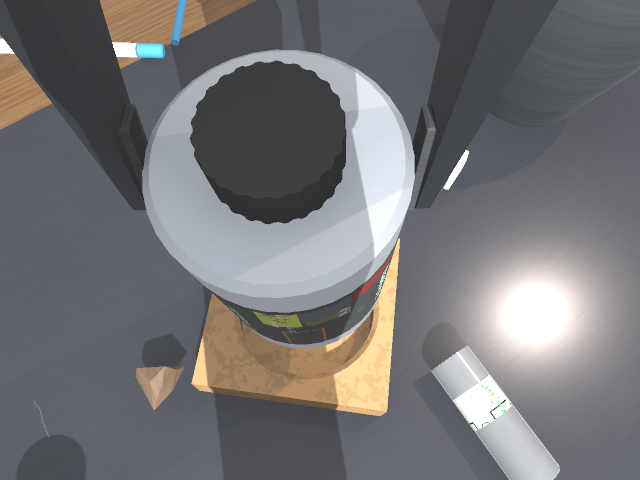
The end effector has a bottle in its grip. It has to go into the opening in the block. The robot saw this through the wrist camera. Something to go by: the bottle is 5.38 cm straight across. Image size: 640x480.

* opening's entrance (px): (306, 305)
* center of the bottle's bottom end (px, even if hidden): (305, 269)
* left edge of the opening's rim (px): (238, 303)
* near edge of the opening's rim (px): (304, 374)
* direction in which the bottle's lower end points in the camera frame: [0.04, 0.31, 0.95]
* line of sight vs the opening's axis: 17°
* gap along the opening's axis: 36.1 mm
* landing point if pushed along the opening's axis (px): (304, 301)
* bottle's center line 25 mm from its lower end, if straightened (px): (305, 240)
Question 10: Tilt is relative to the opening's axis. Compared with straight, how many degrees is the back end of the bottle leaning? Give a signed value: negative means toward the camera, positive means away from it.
-6°
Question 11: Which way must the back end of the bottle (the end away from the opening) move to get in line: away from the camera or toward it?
Away from the camera
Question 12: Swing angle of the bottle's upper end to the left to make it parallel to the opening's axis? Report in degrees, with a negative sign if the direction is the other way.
-4
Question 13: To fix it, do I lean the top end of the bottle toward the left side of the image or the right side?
Right side
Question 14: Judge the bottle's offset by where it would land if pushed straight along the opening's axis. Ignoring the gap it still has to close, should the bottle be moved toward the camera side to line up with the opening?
Yes
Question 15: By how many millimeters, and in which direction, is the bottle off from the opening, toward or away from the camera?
1.4 mm away from the camera
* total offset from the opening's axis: 1.7 mm
